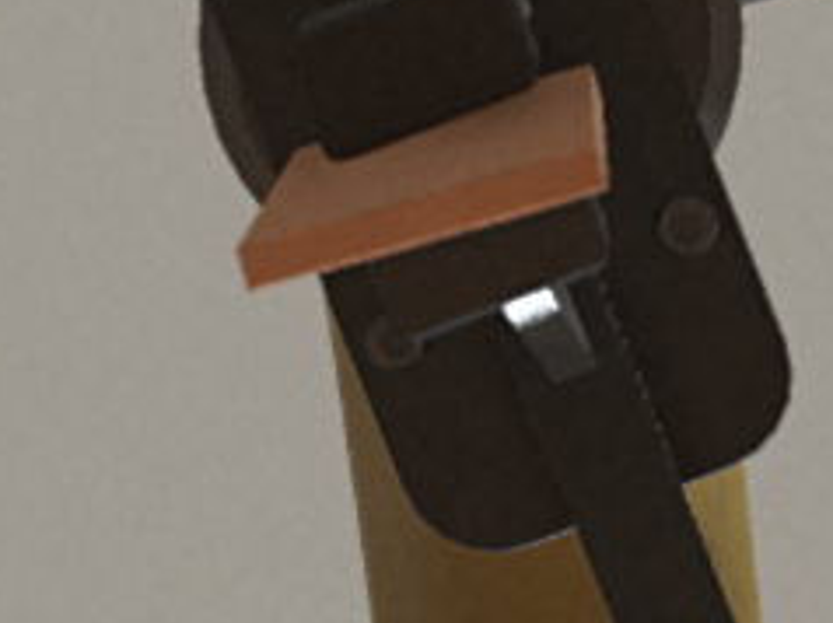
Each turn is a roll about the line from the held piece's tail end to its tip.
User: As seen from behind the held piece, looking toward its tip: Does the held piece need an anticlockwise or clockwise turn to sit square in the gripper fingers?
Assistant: Clockwise

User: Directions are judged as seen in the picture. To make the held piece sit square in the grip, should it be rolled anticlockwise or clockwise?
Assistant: Anticlockwise
